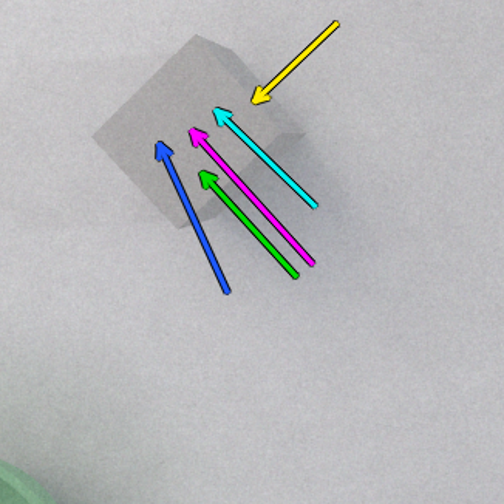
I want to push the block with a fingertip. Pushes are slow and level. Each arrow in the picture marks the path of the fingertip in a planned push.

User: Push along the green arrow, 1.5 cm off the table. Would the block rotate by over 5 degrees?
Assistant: Yes
